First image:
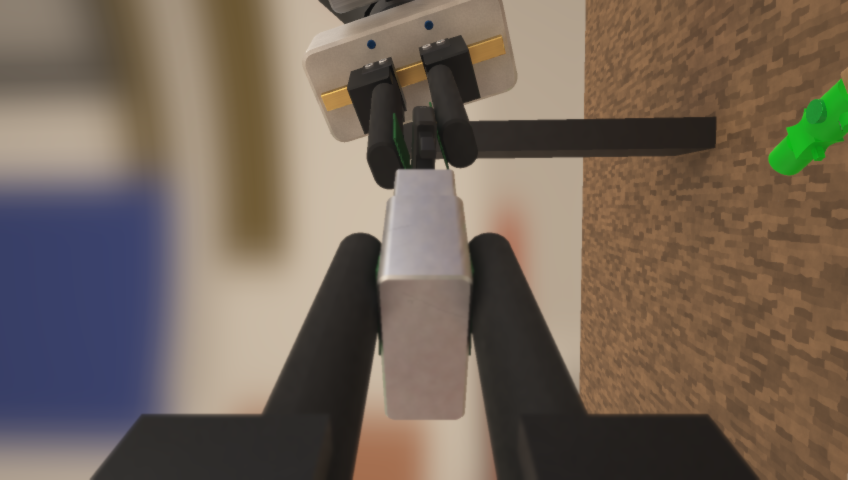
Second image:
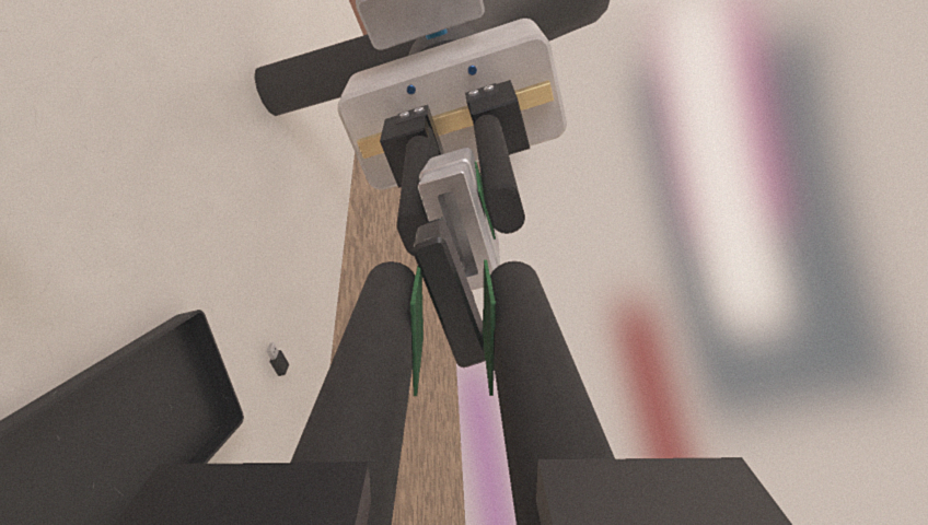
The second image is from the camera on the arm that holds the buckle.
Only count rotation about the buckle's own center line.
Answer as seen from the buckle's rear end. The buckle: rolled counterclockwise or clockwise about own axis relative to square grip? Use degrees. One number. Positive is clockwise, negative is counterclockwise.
-19
